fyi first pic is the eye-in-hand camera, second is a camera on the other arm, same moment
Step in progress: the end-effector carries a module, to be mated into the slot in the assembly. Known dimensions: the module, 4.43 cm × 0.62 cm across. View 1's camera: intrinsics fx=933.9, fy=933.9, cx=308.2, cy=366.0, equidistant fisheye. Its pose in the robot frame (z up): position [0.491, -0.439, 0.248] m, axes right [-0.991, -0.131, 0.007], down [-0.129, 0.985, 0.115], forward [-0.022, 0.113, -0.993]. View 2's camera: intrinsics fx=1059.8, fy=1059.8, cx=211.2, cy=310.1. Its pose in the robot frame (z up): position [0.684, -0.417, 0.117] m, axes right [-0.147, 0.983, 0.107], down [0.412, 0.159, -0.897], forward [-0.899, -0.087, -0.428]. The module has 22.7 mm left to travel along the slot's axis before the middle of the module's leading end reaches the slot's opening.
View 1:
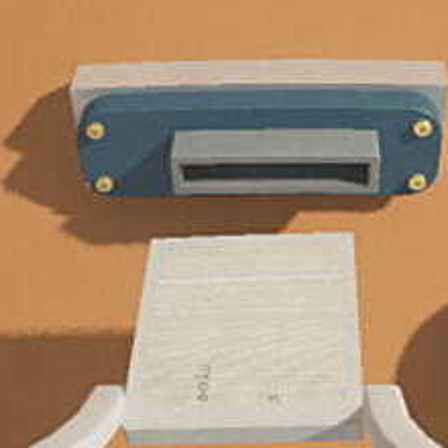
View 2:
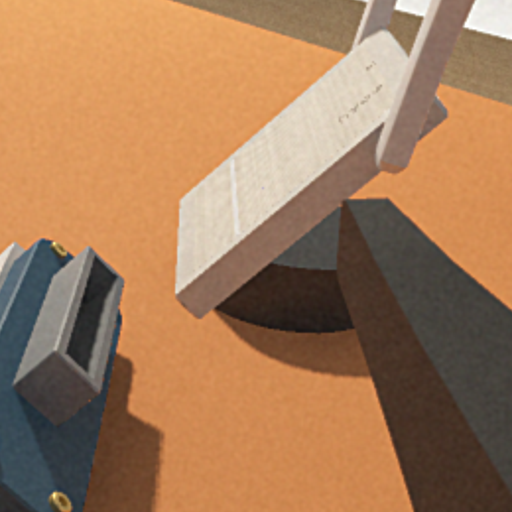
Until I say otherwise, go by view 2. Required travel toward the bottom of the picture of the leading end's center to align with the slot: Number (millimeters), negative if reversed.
-3.3
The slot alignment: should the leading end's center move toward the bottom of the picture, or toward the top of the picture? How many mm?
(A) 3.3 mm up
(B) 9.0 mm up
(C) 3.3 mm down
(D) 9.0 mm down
A
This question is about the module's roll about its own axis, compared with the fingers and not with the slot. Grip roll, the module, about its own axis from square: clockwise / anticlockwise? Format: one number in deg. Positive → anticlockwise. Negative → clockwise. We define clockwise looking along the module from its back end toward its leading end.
2
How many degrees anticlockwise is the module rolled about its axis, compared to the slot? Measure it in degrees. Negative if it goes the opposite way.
2
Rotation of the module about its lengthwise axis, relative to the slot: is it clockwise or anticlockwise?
Anticlockwise
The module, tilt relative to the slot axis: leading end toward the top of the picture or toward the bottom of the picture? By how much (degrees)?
0°
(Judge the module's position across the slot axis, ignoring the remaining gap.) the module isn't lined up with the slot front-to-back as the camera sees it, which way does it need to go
back, away from the camera
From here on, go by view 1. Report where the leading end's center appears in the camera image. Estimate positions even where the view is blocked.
[252, 244]
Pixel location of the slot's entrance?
[274, 174]
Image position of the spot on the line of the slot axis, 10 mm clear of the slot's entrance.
[273, 200]
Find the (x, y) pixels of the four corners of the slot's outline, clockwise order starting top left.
[179, 164], [370, 162], [368, 186], [181, 187]
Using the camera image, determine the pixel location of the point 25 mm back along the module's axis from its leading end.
[248, 324]
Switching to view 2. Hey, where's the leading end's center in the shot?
[186, 256]
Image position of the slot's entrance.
[94, 311]
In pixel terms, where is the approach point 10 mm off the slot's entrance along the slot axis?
[131, 280]
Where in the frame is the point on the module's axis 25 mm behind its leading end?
[288, 170]
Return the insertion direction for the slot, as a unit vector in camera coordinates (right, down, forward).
[-0.74, 0.60, 0.30]
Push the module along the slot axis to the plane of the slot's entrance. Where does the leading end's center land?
[100, 329]
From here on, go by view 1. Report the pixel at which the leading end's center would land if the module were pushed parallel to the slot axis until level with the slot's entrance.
[256, 182]
